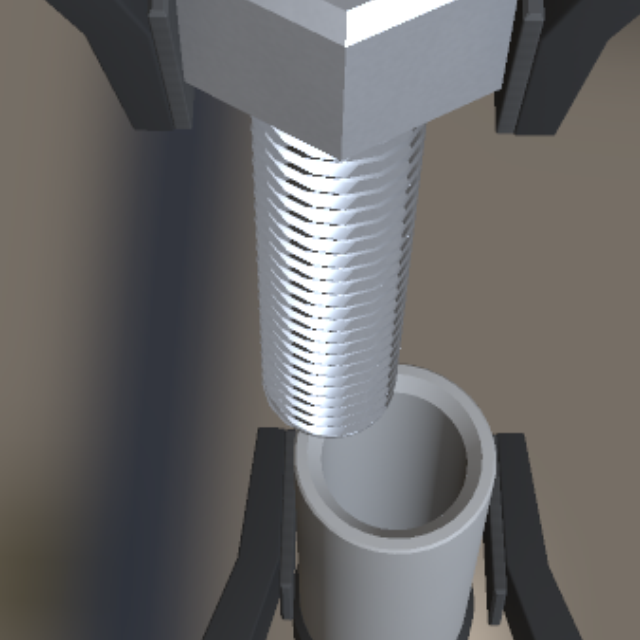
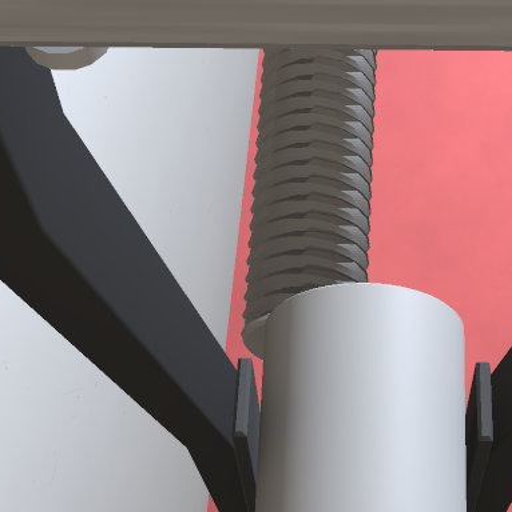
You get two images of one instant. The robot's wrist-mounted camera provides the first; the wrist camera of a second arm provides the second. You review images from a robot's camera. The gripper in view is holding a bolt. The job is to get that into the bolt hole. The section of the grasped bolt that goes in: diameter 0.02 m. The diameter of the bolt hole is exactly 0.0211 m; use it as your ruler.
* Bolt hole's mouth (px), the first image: (394, 453)
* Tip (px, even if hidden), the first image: (329, 378)
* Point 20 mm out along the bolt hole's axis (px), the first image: (399, 391)
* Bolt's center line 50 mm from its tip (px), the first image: (336, 195)
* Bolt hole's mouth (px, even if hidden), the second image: (364, 330)
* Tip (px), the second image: (303, 346)
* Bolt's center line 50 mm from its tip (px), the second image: (318, 80)
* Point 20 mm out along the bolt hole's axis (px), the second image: (366, 212)
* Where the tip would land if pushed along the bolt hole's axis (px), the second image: (302, 359)
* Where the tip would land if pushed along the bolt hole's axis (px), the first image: (329, 385)

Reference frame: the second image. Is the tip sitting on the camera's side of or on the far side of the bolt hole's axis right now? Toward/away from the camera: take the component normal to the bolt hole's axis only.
Far side

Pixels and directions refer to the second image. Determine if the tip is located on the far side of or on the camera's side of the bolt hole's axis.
Far side

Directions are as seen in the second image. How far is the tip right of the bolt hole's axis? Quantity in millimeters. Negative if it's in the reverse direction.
-9

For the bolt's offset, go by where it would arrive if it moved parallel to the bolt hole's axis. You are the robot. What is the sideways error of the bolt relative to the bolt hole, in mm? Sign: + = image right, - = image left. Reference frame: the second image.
-9 mm

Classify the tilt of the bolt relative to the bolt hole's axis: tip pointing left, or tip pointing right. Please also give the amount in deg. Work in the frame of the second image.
Left, 0.9°

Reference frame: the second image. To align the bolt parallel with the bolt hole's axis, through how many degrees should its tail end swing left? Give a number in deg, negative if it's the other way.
0.9

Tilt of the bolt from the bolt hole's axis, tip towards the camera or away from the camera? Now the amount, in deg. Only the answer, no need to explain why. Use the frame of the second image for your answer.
Away, 0.7°

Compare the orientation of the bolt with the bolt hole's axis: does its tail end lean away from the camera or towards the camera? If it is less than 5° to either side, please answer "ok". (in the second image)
ok

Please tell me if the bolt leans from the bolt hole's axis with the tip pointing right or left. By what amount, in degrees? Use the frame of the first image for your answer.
Left, 1.0°

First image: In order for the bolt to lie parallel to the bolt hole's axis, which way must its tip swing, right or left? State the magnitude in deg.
Right, 1.0°
